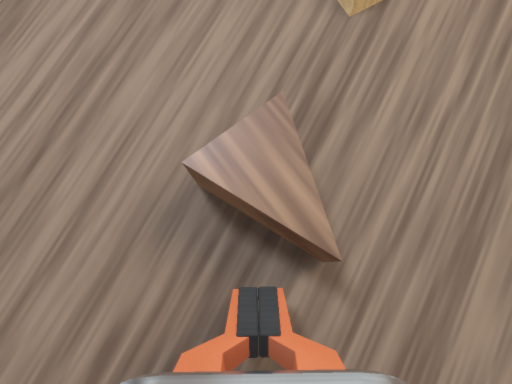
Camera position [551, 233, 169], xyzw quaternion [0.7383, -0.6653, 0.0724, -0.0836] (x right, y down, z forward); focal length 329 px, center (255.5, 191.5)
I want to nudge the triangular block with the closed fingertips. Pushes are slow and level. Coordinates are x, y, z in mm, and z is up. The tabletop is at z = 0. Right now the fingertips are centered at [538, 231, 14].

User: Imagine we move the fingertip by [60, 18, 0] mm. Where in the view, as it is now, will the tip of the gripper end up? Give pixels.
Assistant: [233, 167]

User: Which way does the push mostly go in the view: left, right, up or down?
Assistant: up

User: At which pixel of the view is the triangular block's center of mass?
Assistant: [266, 179]

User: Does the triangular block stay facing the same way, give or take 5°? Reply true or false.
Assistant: false

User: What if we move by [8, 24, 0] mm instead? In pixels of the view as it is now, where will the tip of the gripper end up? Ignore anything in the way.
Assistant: [206, 273]

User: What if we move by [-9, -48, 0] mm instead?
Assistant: [364, 331]

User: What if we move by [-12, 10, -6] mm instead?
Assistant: [234, 320]

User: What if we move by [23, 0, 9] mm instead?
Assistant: [263, 245]
